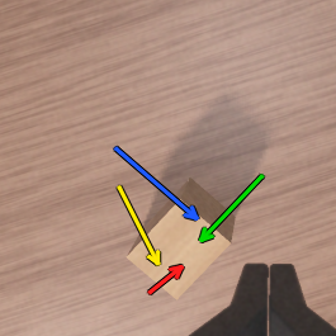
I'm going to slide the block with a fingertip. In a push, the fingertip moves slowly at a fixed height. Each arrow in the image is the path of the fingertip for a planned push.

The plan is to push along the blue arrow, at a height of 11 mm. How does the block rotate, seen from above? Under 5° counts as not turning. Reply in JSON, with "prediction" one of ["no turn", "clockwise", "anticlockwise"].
{"prediction": "clockwise"}
